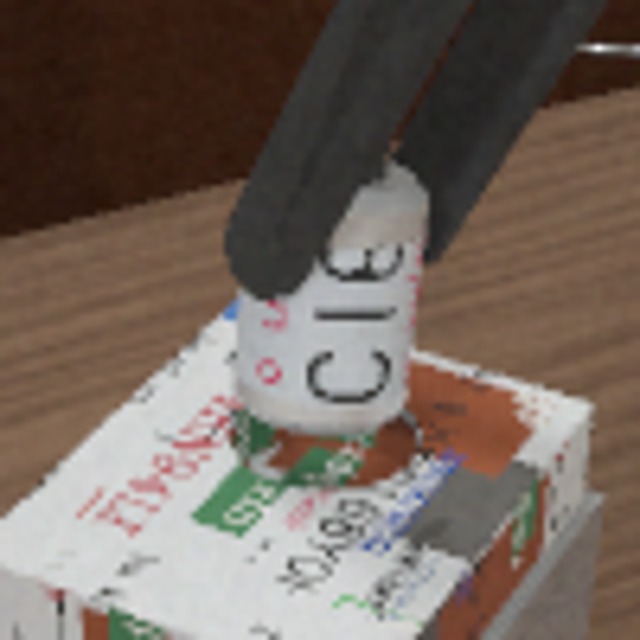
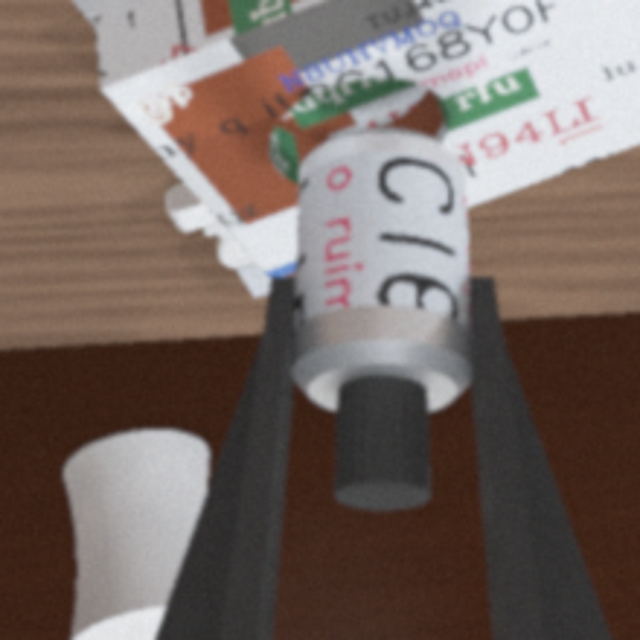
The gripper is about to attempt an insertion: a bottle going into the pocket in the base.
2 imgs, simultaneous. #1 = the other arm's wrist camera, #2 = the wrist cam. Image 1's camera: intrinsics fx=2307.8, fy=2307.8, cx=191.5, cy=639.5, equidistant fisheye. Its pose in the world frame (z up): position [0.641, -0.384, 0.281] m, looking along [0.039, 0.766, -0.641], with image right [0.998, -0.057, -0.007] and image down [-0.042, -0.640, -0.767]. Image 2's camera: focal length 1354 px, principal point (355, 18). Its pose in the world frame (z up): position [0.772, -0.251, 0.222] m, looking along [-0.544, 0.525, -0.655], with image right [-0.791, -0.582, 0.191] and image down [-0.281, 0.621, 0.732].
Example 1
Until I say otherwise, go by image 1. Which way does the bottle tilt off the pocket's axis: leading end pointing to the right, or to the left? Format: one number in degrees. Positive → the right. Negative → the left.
-4
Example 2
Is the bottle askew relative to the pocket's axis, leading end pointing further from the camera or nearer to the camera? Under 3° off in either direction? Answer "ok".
Nearer
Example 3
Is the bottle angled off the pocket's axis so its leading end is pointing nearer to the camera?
Yes
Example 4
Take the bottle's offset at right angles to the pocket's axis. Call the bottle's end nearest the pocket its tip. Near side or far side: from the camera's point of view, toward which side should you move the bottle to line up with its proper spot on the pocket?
Far side
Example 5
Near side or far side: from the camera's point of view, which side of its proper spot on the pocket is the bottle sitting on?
Near side
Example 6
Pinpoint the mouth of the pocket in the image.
(324, 433)
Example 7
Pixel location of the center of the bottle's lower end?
(316, 408)
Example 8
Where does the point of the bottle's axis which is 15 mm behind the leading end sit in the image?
(328, 294)
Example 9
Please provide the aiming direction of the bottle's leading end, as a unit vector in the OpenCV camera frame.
[-0.08, 0.88, 0.46]
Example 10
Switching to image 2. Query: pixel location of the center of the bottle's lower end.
(382, 162)
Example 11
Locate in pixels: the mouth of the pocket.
(360, 137)
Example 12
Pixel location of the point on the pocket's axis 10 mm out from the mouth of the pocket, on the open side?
(375, 199)
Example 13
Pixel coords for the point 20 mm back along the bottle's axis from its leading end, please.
(382, 307)
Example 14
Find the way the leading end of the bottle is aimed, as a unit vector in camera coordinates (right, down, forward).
[0.01, -0.81, 0.58]
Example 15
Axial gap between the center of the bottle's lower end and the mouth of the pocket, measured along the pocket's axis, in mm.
4.8 mm
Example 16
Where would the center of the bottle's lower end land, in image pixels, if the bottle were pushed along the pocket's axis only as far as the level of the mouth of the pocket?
(374, 132)
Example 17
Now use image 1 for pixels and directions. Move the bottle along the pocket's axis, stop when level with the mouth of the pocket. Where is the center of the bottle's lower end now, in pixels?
(315, 440)
